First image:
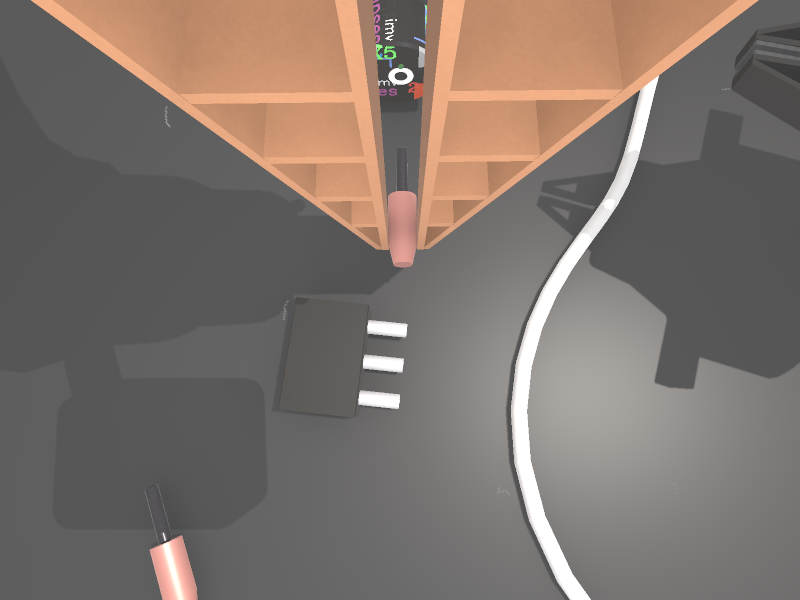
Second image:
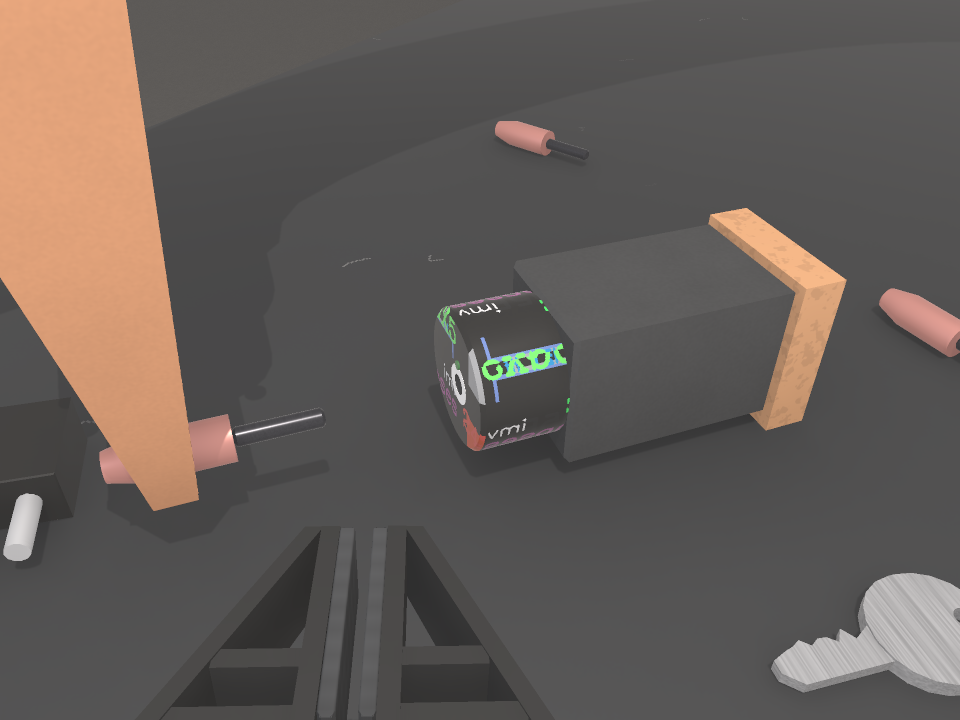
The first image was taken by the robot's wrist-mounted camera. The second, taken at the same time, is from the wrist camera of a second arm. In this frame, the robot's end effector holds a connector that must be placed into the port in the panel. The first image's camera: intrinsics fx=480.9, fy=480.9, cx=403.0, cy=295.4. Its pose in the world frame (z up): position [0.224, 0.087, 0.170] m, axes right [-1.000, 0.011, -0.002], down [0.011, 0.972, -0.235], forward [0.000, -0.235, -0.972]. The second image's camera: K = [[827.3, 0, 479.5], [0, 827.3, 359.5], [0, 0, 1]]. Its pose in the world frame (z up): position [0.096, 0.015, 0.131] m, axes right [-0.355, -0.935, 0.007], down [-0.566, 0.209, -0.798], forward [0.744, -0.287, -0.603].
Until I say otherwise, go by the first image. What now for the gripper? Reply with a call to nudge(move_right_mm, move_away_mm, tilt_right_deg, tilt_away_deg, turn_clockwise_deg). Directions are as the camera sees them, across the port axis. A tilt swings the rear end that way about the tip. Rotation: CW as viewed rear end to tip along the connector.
nudge(0.0, -0.3, 0, 0, 0)
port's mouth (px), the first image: [400, 76]
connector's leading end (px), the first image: [401, 148]
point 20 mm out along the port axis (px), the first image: [401, 126]
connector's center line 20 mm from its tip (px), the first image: [402, 202]
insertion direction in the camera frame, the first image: [-0.01, -0.97, 0.24]
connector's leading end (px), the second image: [324, 416]
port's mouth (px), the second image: [458, 384]
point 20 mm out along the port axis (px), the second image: [366, 405]
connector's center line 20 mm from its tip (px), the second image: [222, 440]
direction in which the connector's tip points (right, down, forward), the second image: [0.93, -0.21, 0.29]
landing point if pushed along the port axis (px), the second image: [458, 385]
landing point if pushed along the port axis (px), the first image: [400, 76]
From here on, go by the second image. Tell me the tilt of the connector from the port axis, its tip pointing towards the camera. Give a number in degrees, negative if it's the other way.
0
